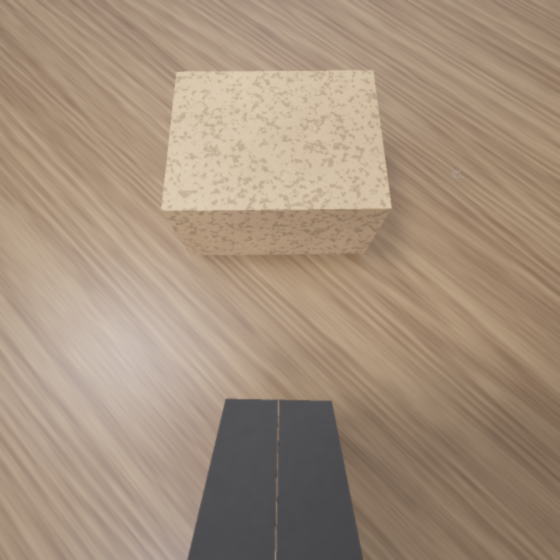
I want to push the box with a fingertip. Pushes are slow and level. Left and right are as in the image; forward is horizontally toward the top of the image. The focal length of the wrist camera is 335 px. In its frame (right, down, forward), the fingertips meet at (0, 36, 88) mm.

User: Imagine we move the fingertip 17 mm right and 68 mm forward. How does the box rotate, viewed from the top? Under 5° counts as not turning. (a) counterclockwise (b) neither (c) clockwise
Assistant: a

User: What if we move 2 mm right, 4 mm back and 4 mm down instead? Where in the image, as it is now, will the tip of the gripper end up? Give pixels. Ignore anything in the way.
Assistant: (285, 431)

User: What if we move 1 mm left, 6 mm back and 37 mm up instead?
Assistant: (270, 480)

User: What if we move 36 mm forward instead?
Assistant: (278, 288)

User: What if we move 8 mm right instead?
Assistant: (309, 418)
